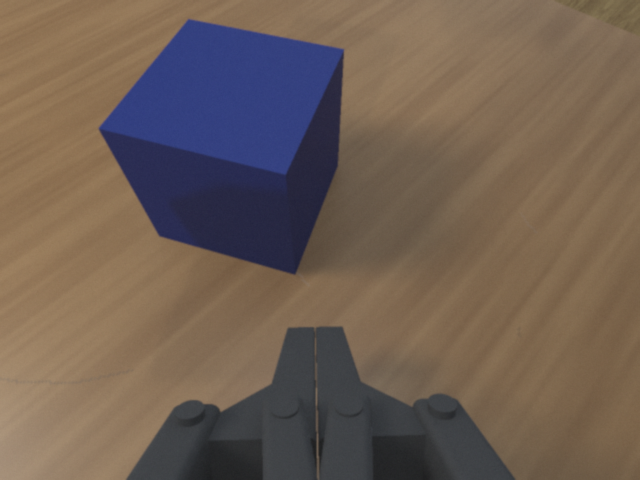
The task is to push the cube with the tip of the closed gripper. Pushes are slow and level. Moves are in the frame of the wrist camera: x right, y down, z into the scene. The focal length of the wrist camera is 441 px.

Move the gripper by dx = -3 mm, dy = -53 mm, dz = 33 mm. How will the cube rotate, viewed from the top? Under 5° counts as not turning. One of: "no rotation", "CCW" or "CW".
CCW

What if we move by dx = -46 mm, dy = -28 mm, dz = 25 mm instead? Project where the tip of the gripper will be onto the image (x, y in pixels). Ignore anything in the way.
(158, 240)

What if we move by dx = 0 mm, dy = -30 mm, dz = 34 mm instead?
(316, 233)

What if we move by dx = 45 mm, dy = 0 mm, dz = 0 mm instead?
(506, 358)
